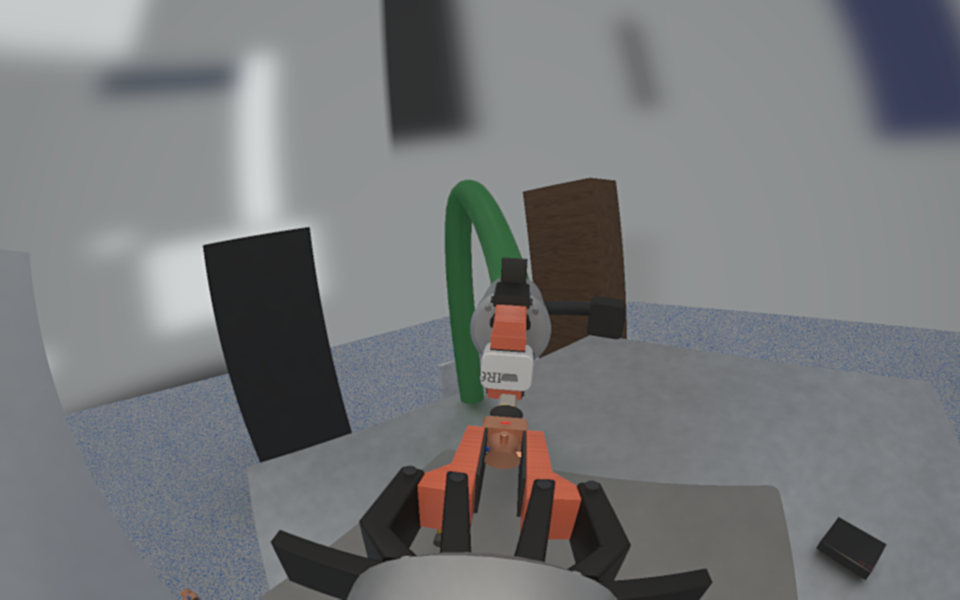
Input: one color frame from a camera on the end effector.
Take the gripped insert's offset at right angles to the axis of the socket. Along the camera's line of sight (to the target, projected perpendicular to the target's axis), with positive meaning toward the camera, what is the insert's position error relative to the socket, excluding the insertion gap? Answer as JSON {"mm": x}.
{"mm": -4}
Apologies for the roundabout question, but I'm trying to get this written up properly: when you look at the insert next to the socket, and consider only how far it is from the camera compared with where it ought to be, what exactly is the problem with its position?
It's too far from the camera
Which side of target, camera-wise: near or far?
Far.
